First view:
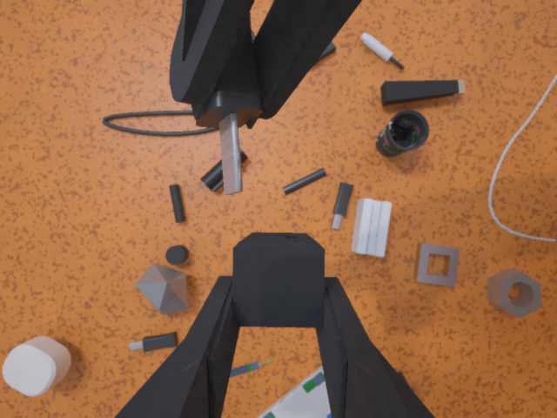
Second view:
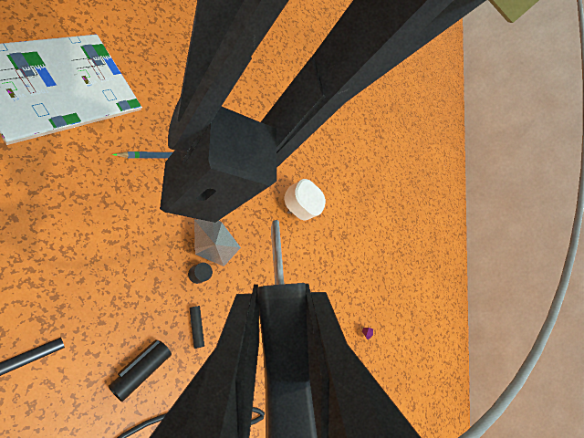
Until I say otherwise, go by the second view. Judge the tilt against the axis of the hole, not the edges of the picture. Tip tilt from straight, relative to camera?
3° toward the camera.
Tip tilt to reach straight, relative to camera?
3° away from the camera.
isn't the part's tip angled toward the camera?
yes
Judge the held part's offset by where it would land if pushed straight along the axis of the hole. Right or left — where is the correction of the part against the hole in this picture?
Left
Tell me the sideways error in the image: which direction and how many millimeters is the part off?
Right, 16.8 mm
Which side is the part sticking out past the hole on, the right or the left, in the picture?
right
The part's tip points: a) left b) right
a
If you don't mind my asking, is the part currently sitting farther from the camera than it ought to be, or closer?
closer
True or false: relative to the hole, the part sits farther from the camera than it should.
False
